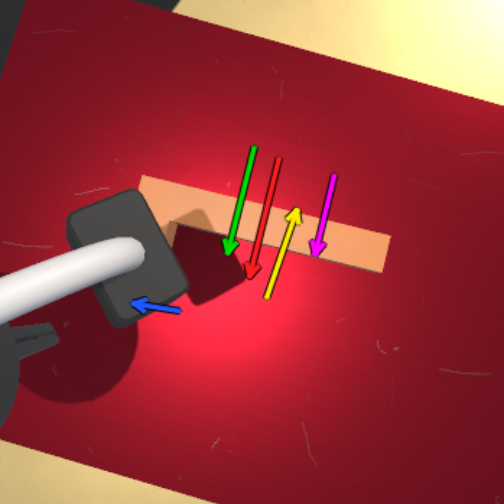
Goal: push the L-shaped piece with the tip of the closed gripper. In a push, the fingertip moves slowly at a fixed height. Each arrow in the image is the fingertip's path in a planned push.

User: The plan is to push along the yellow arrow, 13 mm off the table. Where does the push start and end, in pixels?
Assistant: From (266, 297) to (296, 209)

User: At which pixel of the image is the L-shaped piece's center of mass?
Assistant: (231, 234)

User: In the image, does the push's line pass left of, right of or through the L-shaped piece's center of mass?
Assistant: Right of it

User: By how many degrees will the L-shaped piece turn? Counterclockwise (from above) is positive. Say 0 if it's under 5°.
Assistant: 21
